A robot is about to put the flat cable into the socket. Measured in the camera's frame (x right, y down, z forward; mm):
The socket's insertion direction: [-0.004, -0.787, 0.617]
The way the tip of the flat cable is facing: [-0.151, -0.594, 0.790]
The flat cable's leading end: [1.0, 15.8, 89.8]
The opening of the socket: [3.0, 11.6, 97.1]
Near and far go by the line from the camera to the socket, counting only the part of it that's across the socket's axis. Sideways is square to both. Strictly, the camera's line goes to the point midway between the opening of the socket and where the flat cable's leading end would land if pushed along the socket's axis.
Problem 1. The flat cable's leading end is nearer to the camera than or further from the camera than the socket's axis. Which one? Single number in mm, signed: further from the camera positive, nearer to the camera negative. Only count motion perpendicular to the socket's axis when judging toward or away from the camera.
-3
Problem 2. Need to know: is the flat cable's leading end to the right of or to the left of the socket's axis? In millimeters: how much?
Left, 2 mm
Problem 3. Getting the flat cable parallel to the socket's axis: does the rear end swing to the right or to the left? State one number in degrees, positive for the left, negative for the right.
8.9
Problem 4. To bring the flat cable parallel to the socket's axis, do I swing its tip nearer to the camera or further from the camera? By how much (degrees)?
Nearer, 14.7°
